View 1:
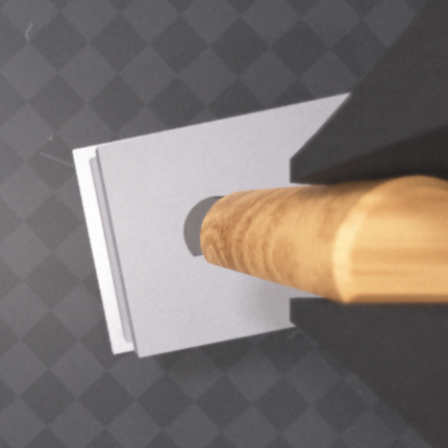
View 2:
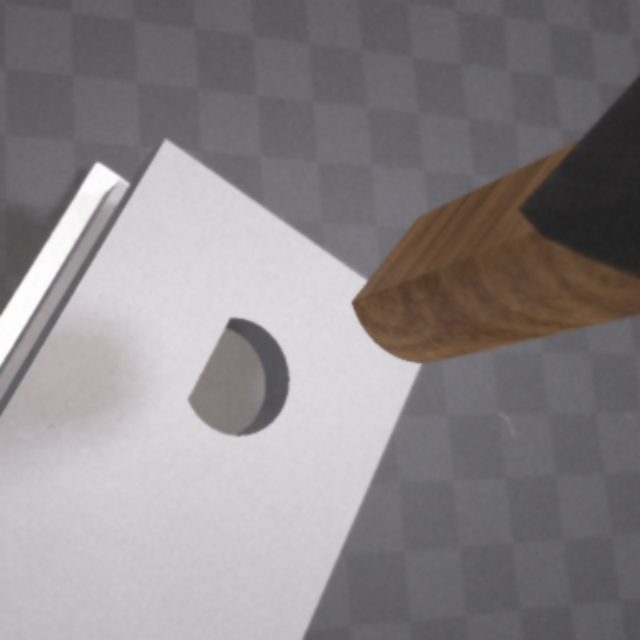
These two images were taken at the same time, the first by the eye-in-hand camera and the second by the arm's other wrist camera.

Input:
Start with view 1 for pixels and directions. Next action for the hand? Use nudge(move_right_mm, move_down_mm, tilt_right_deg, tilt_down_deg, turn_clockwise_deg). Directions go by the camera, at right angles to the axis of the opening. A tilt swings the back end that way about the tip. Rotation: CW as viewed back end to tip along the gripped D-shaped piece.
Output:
nudge(5.7, -1.3, -2, -3, -12)
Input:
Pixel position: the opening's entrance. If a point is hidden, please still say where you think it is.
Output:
(218, 231)
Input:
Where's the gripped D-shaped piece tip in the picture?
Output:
(244, 236)
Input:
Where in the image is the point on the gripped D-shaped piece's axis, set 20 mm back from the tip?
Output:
(294, 242)
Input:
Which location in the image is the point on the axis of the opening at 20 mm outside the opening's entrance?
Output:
(247, 229)
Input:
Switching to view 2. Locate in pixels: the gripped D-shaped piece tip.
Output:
(410, 290)
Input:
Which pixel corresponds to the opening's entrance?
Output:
(236, 376)
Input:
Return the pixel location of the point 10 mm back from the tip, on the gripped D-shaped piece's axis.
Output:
(467, 269)
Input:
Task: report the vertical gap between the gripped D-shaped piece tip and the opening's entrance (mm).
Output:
36
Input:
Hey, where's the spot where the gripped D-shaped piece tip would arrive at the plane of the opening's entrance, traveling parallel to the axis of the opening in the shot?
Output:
(254, 338)
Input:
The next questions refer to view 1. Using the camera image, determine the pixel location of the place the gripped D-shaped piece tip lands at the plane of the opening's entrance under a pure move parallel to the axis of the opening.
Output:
(192, 236)
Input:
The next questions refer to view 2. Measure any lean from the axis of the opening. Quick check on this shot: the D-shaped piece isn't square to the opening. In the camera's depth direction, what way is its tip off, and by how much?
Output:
Away from the camera, 3°
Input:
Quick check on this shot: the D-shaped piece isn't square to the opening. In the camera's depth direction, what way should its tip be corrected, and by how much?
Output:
Toward the camera, 3°
